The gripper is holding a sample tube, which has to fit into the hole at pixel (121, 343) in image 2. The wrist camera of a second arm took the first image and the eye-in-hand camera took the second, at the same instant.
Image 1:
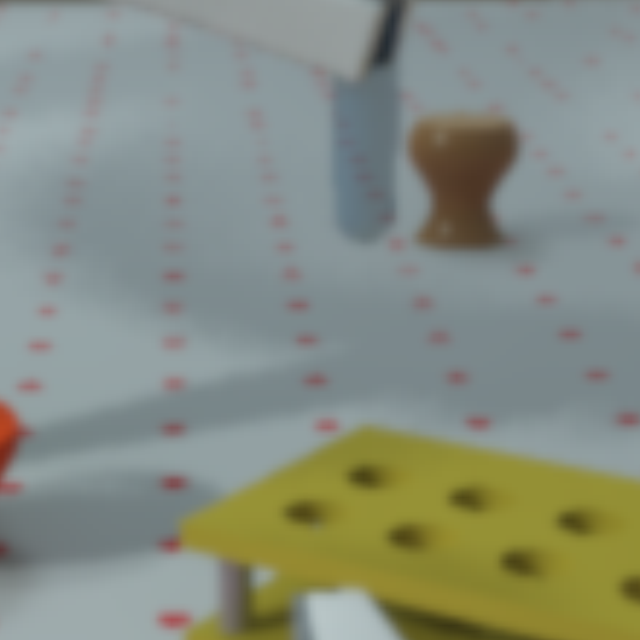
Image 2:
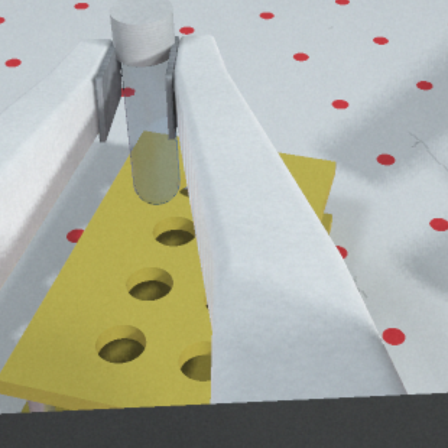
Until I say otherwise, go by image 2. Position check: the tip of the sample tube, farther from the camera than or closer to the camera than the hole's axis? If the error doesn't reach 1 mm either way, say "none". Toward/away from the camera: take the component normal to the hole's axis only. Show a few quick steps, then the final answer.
Image 2: tip at (158, 199), hole at (121, 343)
Image 1: tip at (364, 242), hole at (378, 476)
Let g be the gap along the axis, d the offset away from image 2's camera, and s the offset to the right in image 2
s ≈ 8.6 mm
In image 2 it looks 23.6 mm out along the axis: 0.68 g + 0.73 d - 0.02 s = 23.6
In image 1 it looks 31.4 mm out along the axis: 0.94 g - 0.05 d - 0.34 s = 31.4
Solving: g = 36.4 mm, d = -1.4 mm
Answer: Closer

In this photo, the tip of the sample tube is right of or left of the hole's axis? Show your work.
Tip at (158, 199), hole at (121, 343)
Gap along the axis ≈ 36.5 mm
Pushed straight in, it lands at (165, 344)
Its miss has a component of 44.5 px right
Scale that way ≈ 5.18 px/mm
Offset = 44.5 / 5.18 = 8.6 mm
Answer: Right

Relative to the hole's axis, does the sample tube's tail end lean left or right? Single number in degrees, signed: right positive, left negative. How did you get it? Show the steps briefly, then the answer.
Tip at (158, 199)
30 mm back along its center line: (145, 54)
If it were straight, that would be at (151, 53)
The difference has a component of 6.0 px left
At about 6.27 px/mm, that's 6.0 / 6.27 = 1.0 mm
Its tail end leans asin(1.0 / 30) = 2° that way, so its tip points right
Answer: -2
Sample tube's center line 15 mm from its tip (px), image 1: (366, 127)
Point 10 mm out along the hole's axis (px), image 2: (117, 306)
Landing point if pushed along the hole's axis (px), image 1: (360, 497)

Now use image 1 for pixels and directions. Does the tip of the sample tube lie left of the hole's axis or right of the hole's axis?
Left

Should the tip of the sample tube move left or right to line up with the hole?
Right
